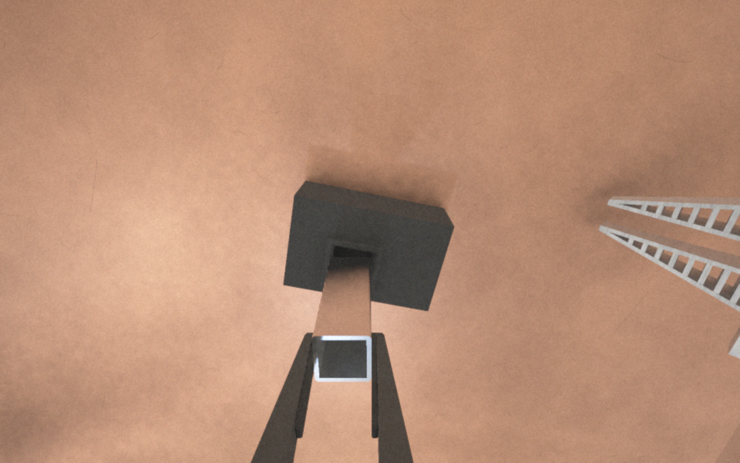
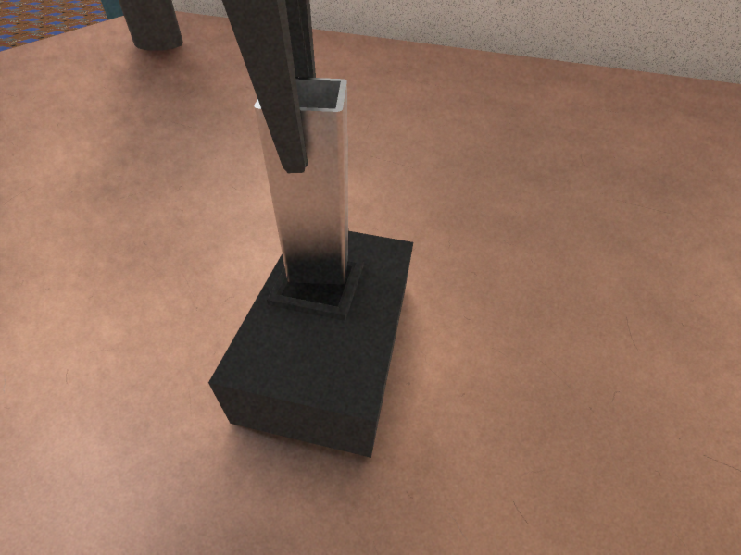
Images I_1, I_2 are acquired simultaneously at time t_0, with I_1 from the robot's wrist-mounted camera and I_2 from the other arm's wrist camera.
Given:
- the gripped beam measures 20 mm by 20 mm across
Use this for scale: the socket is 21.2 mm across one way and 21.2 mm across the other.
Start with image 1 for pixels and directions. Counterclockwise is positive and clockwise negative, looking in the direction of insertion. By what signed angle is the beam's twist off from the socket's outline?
+11°

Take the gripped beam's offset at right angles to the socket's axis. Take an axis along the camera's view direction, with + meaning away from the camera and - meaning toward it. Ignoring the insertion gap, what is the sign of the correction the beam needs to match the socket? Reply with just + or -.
+

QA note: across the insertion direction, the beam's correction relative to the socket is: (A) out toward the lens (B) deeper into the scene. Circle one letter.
B

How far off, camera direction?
1.1 mm too close to the camera.
